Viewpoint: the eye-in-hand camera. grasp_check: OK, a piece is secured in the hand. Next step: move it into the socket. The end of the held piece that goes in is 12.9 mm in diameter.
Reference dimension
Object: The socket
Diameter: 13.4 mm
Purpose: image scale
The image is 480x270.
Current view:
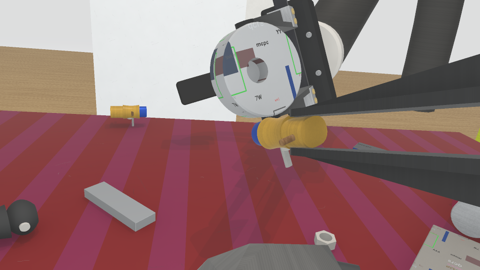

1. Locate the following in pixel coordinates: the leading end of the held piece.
(261, 133)
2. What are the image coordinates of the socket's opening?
(257, 70)
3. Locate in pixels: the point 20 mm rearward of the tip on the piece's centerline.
(284, 132)
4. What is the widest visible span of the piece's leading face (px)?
23
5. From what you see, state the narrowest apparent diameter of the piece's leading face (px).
19
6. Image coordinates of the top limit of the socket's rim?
(255, 57)
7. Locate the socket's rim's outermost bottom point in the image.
(259, 83)
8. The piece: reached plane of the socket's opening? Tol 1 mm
yes
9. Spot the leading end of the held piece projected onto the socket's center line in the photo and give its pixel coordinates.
(257, 70)
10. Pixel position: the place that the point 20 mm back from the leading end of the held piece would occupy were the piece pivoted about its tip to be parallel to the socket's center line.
(283, 133)
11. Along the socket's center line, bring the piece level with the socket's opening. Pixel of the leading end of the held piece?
(260, 133)
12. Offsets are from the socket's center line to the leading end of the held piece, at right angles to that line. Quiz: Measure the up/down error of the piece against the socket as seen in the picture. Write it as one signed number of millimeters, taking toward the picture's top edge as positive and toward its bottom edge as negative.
-33.3 mm
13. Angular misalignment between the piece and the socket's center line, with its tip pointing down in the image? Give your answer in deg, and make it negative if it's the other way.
1
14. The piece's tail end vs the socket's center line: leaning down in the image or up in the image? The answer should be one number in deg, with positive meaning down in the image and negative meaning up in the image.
-1
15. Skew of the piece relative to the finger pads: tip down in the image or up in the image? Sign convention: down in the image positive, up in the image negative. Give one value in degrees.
1
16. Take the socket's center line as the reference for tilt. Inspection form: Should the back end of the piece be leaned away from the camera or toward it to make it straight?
The back end should be leaned 2° toward the camera.
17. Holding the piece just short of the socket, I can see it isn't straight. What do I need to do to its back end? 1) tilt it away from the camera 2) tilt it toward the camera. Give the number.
2
